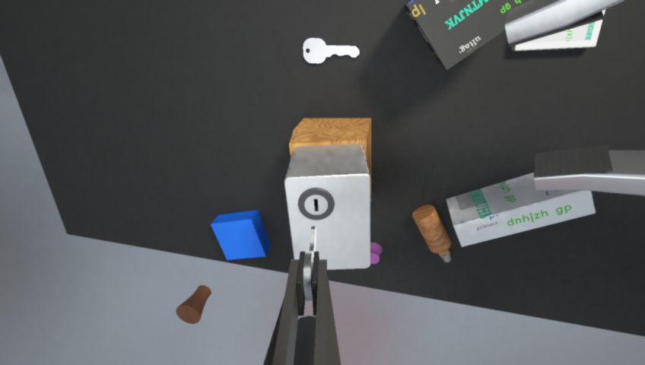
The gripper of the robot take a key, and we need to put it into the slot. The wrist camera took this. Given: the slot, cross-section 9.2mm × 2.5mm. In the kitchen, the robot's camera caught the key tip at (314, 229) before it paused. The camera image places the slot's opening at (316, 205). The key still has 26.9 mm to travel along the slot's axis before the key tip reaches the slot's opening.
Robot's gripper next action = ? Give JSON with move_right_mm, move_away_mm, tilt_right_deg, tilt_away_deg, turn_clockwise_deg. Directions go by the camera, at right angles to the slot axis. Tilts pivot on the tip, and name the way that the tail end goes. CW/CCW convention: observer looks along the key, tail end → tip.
{"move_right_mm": 0.0, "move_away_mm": 0.0, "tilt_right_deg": 1, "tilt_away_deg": 0, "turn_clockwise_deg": 0}

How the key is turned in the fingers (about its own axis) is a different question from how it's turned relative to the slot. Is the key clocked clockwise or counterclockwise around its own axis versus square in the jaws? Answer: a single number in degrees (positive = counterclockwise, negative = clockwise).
3

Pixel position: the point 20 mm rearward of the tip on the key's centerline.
(312, 251)

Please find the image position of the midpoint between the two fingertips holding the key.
(310, 267)

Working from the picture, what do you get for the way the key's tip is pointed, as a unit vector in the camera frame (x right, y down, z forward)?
[0.01, -0.45, 0.89]

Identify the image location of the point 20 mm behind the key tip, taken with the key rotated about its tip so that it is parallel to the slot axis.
(312, 251)

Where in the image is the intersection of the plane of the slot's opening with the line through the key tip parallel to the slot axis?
(316, 205)
